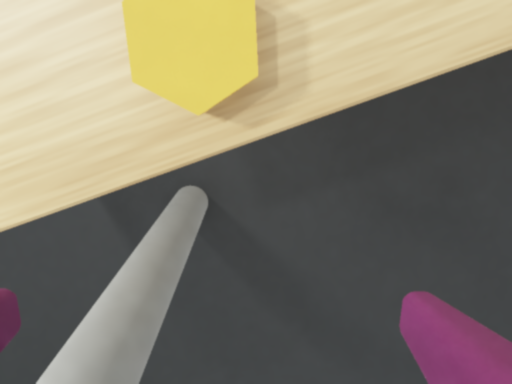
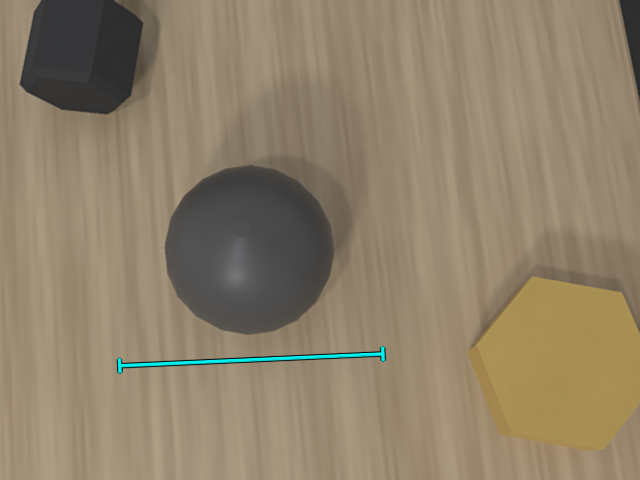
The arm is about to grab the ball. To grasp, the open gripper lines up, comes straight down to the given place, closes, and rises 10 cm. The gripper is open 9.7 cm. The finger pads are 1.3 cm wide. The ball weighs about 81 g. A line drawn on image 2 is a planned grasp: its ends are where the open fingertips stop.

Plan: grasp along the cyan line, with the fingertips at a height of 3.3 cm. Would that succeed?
No.
